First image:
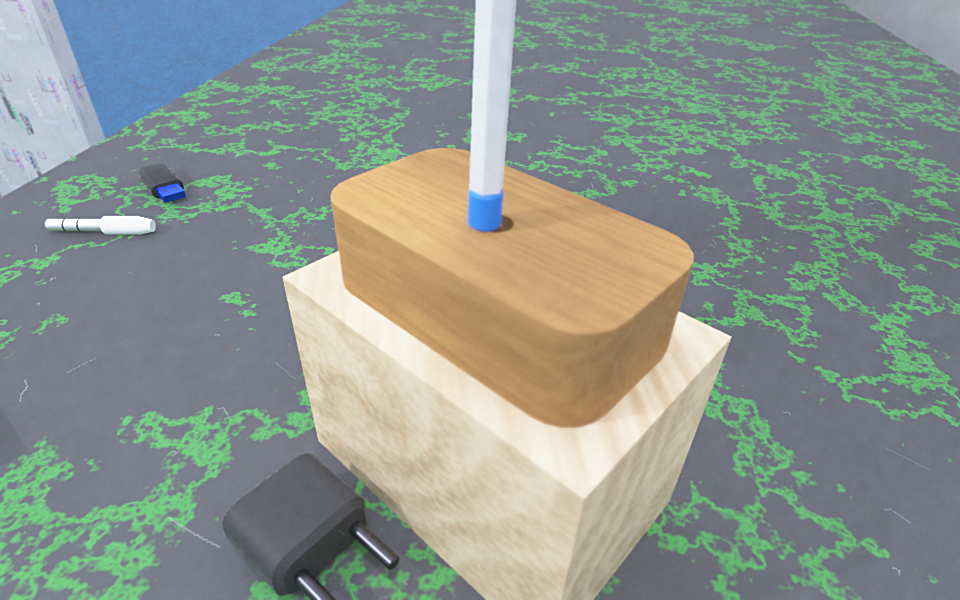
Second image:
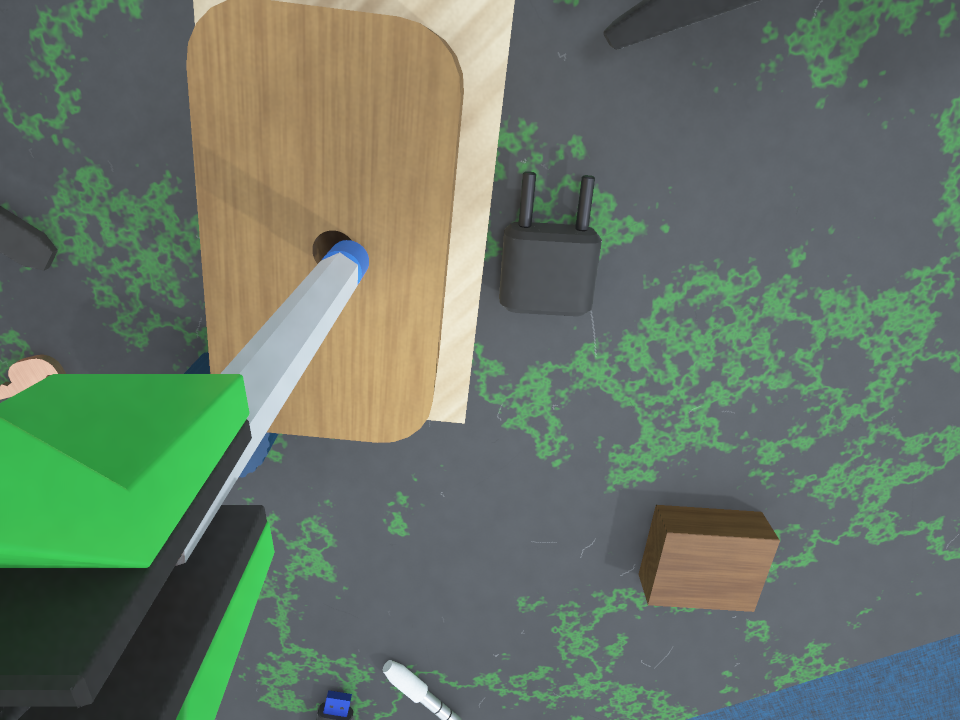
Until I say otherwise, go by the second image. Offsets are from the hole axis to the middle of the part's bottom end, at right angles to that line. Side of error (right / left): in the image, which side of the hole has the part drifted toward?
Right

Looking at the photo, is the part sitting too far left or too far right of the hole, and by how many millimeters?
Too far right, 3.0 mm

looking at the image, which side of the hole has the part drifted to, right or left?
right

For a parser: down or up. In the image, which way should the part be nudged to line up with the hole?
up

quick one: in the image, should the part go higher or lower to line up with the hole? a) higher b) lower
a

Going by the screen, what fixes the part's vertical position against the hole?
Bring it higher
